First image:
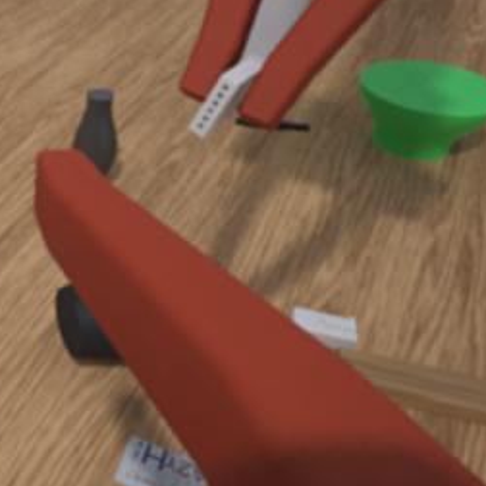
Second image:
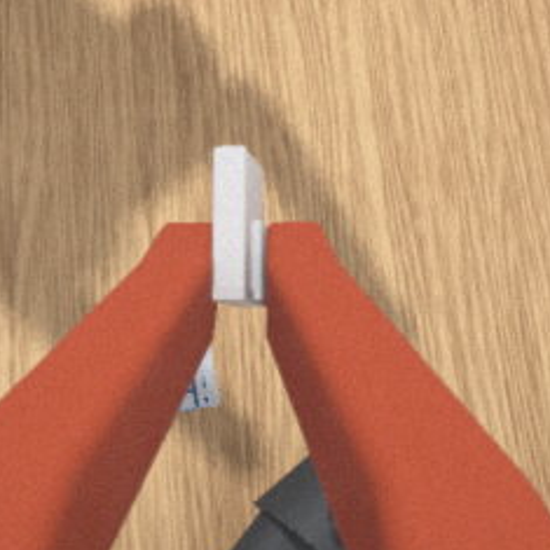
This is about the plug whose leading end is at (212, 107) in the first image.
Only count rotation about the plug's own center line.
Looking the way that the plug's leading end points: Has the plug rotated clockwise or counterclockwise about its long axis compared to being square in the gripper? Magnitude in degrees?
counterclockwise, 9.6°
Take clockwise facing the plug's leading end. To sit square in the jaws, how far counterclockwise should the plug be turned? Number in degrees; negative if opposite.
9.6
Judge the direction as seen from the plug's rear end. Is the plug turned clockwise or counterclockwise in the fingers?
counterclockwise
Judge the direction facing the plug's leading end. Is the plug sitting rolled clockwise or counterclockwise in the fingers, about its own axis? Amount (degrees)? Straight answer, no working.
clockwise, 9.6°
